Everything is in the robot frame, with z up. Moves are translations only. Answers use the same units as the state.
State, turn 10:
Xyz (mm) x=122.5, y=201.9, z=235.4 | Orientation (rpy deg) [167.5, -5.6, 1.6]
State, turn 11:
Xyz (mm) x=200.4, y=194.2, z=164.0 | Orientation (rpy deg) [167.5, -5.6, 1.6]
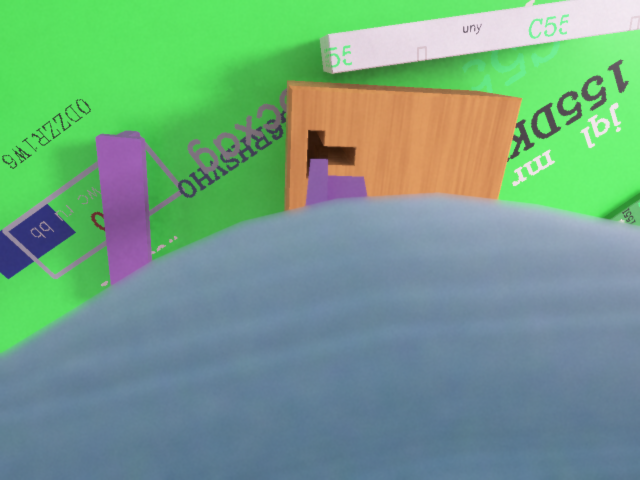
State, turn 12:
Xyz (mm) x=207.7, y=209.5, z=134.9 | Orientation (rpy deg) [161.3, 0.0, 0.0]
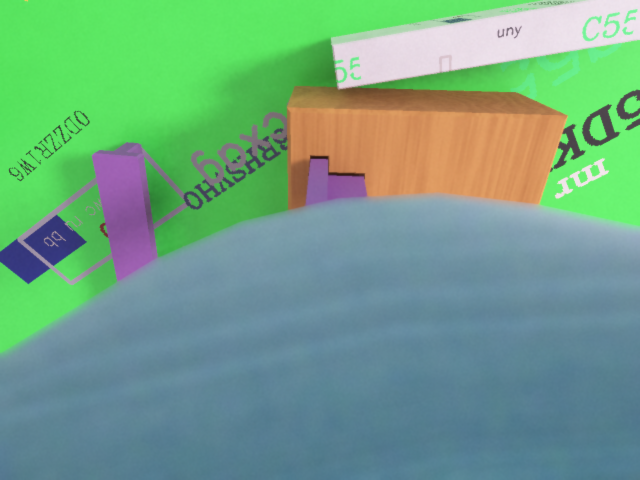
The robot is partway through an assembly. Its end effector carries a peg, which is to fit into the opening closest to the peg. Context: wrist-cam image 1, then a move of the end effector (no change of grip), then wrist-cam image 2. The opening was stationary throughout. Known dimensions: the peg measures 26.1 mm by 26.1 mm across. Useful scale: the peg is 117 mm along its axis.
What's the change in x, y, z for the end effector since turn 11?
x=7.3, y=15.3, z=-29.1
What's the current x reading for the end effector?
207.7 mm
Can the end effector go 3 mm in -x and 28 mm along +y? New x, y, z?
x=204.7, y=237.5, z=134.9
